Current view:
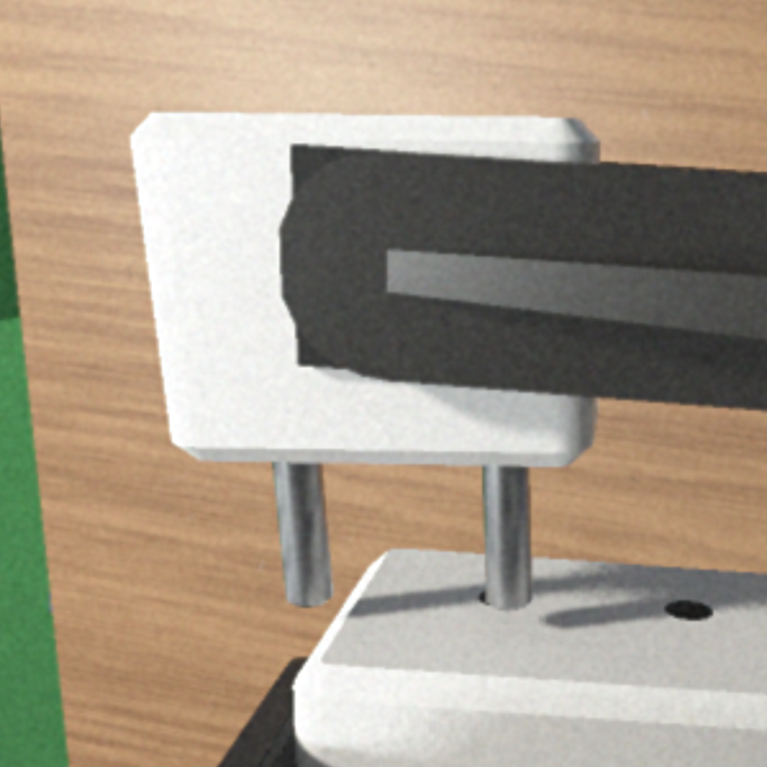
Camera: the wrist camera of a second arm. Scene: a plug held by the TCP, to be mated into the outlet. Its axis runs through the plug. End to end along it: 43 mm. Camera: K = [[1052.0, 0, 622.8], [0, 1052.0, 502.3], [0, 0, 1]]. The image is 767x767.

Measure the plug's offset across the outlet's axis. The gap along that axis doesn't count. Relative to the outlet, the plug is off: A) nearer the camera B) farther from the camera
A
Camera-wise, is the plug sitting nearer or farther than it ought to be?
nearer
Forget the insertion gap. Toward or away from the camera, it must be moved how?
Away from the camera
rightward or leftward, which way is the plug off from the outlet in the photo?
leftward
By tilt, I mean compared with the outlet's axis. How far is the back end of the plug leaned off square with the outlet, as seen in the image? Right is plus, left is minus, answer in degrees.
-3°
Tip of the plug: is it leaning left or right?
Right.
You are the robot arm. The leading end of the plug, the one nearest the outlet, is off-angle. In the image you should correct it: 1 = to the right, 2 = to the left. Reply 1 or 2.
2
